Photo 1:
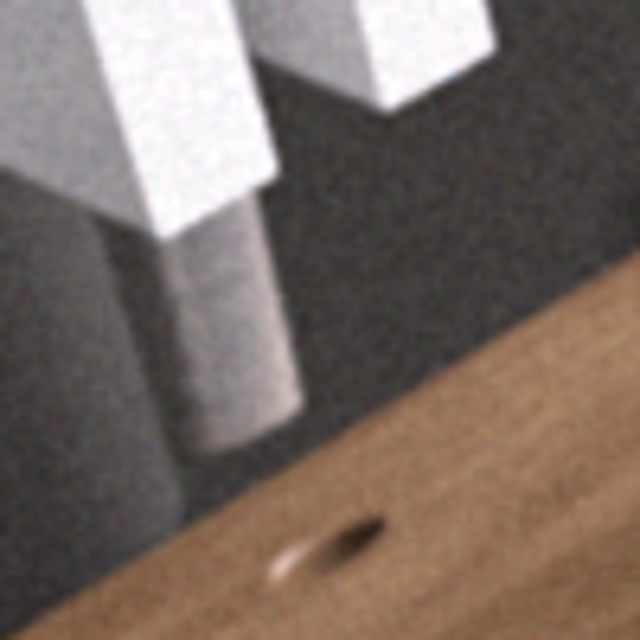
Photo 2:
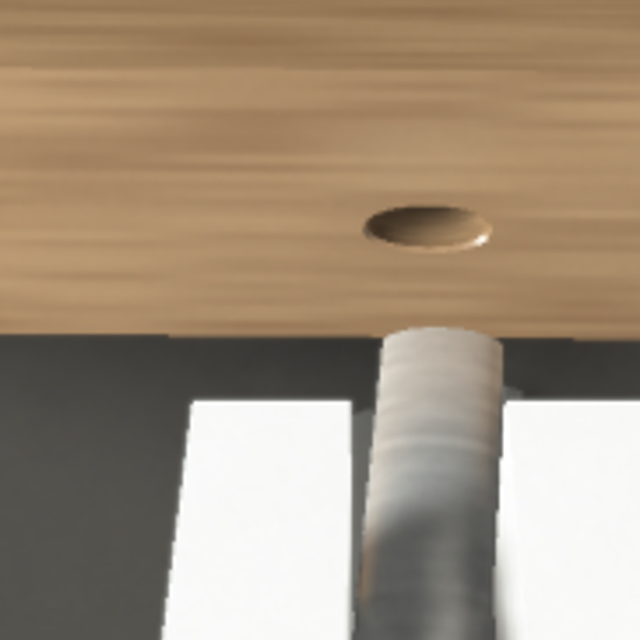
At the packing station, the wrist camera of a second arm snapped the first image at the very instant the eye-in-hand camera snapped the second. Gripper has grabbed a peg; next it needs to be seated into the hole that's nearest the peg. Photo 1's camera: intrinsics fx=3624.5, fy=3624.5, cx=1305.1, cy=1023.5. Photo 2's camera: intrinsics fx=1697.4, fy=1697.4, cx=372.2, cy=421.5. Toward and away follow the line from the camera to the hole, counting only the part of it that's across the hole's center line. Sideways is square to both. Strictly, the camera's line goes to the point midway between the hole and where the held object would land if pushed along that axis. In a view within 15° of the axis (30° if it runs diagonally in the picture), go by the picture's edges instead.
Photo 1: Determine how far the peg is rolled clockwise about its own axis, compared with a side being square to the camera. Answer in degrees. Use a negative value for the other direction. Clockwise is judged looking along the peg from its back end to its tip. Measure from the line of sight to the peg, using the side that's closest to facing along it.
-32
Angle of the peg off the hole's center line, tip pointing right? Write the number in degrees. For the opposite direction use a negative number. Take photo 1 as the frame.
-3
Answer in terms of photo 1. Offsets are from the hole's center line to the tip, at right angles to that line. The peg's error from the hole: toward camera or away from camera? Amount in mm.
Away from camera, 2.4 mm.
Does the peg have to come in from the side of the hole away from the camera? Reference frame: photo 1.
Yes
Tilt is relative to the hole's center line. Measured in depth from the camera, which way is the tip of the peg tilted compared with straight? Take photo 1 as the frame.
Toward the camera
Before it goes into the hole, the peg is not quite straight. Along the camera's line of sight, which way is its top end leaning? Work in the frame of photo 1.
Away from the camera
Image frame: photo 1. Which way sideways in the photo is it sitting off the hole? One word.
left
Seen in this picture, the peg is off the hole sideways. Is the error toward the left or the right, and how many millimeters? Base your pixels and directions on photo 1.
Toward the left, 2.6 mm
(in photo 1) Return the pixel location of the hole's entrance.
(329, 551)
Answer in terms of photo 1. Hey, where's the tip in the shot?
(246, 424)
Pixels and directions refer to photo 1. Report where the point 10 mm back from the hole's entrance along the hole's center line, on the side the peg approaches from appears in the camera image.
(289, 411)
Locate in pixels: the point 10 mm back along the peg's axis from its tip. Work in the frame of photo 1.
(210, 273)
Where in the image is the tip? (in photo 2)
(443, 345)
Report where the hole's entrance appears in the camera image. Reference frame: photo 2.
(427, 229)
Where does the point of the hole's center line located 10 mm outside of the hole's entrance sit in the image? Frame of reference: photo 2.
(429, 319)
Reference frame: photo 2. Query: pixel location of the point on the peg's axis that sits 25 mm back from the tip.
(425, 633)
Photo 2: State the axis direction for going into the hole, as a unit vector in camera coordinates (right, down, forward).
[0.01, -0.65, 0.76]
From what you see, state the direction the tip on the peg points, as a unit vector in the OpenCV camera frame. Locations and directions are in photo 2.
[0.07, -0.65, 0.76]
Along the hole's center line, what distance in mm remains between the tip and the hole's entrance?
8.4 mm
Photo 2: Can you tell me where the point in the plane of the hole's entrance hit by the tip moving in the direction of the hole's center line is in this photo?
(440, 270)
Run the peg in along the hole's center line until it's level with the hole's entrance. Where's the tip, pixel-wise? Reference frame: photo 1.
(281, 540)
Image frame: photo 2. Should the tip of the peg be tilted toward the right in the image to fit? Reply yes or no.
no
